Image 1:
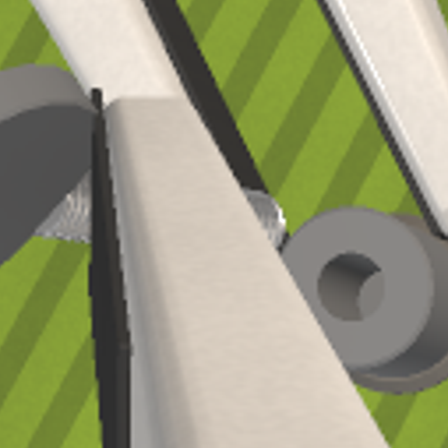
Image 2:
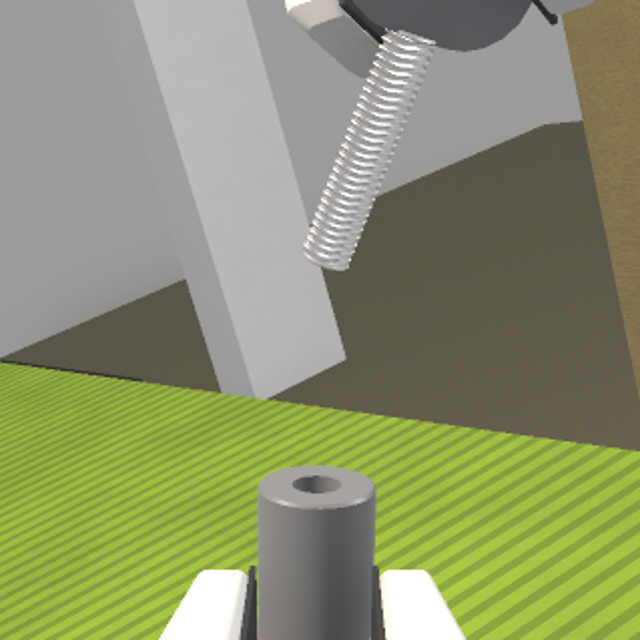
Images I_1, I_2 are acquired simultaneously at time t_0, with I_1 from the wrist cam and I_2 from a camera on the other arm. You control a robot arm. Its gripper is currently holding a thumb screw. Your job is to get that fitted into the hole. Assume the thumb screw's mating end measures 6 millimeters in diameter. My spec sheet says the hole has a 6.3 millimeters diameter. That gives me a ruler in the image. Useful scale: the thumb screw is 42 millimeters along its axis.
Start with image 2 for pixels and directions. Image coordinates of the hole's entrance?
(317, 484)

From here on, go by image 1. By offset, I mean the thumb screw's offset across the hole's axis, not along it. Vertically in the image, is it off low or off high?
High

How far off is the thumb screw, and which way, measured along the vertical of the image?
3 mm toward the top

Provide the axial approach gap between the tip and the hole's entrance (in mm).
29

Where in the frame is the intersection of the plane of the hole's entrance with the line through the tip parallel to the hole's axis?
(330, 257)

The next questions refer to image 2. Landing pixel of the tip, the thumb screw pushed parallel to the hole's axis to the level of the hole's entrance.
(321, 493)

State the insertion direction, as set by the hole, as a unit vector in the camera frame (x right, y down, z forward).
[-0.01, 0.93, 0.37]

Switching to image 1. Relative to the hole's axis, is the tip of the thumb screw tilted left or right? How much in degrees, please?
22° right

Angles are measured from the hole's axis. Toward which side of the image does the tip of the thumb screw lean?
Right

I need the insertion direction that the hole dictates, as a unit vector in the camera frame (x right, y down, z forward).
[0.33, 0.18, 0.93]

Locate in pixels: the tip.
(256, 227)

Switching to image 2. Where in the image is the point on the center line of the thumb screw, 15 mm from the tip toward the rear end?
(370, 140)

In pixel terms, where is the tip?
(324, 259)

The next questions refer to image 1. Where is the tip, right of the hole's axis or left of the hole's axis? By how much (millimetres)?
2 mm left

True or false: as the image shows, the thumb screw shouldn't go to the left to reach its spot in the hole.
True

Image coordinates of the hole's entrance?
(351, 287)

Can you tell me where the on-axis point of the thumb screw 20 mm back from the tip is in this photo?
(104, 205)
